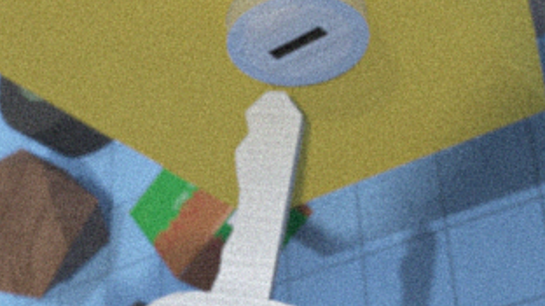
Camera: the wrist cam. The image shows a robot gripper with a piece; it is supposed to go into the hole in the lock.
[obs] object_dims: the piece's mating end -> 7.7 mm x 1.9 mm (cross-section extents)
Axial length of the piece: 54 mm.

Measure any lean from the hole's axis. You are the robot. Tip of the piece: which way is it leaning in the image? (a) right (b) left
a
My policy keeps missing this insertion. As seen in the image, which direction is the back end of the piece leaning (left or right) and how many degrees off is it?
Left, 13 degrees
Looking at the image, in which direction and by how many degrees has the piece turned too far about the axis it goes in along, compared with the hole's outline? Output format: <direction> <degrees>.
clockwise 23
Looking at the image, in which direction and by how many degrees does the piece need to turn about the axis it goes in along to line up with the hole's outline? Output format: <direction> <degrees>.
counterclockwise 23
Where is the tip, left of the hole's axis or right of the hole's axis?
Left
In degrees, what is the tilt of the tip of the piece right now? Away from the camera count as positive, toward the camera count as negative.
-10°
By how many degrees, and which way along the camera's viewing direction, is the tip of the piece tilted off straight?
10° toward the camera
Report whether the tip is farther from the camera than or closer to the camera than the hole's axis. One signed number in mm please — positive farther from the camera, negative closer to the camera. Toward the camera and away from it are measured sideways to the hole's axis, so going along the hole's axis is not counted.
2.6
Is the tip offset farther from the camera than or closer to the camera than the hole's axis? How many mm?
Farther, 2.6 mm
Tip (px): (277, 95)
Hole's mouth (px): (297, 43)
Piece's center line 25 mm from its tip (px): (241, 286)
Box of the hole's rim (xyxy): [267, 25, 329, 60]
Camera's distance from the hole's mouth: 11.7 cm
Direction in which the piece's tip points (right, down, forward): [0.18, -0.96, 0.22]
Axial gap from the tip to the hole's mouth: 5.8 mm
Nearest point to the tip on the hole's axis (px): (300, 81)
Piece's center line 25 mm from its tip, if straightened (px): (286, 277)
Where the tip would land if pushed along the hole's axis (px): (275, 57)
